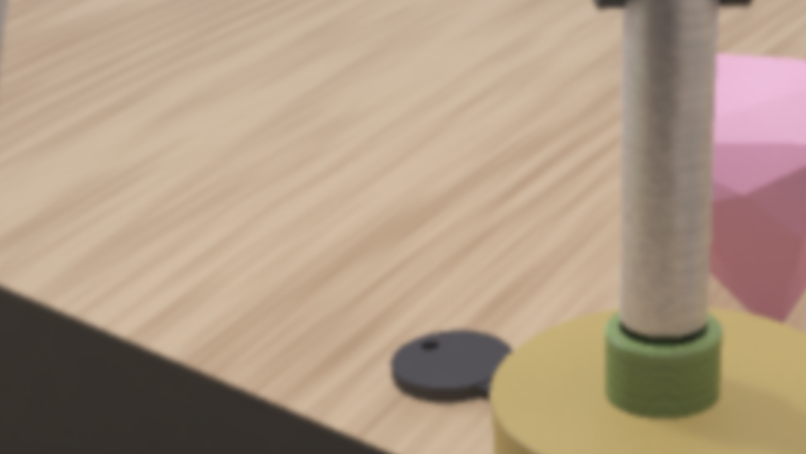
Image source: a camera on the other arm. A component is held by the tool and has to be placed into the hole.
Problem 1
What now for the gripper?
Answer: It's lined up and straight, so push it straight in.
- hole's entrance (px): (663, 326)
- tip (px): (663, 316)
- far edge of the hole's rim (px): (664, 306)
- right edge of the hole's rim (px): (709, 327)
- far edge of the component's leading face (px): (664, 297)
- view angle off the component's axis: 64°
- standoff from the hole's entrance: 1.6 mm
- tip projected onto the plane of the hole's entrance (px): (663, 326)
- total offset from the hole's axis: 0.0 mm
